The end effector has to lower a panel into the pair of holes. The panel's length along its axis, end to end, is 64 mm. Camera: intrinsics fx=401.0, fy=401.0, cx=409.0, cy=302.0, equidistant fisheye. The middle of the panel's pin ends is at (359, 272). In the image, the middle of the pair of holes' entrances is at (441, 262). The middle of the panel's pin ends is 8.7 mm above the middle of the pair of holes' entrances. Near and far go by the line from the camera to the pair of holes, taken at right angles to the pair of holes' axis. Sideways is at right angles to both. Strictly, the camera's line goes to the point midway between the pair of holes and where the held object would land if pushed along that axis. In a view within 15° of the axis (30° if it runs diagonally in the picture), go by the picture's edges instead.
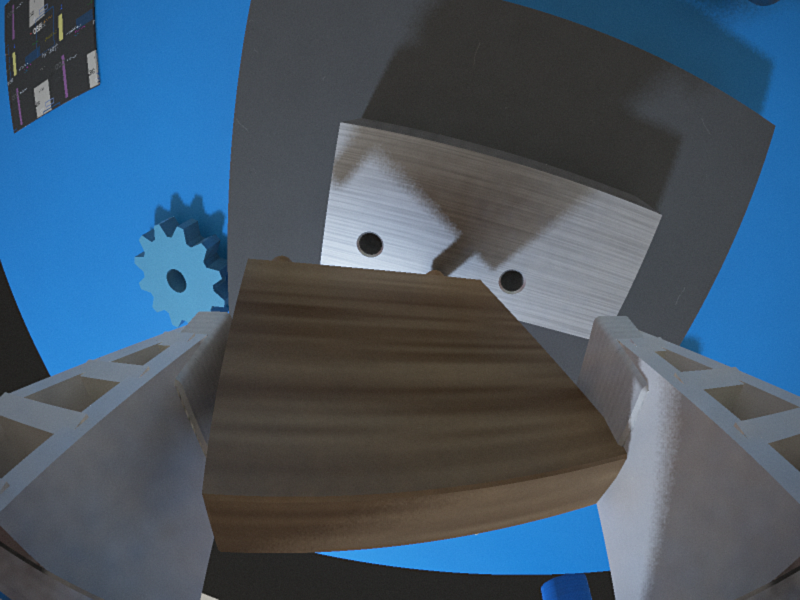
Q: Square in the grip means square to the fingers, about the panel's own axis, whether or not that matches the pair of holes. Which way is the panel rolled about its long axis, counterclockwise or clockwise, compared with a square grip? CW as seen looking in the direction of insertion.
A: clockwise

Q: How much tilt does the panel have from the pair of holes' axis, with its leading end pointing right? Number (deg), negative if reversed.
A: -22

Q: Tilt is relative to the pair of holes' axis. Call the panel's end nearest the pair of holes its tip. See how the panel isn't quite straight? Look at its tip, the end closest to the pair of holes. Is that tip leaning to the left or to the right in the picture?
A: Left
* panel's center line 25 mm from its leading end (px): (380, 328)
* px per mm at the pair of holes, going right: 4.0
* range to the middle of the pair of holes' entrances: 9.9 cm
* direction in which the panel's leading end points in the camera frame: [-0.26, -0.47, 0.84]
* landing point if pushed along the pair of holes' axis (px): (368, 258)
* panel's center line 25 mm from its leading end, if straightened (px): (324, 329)
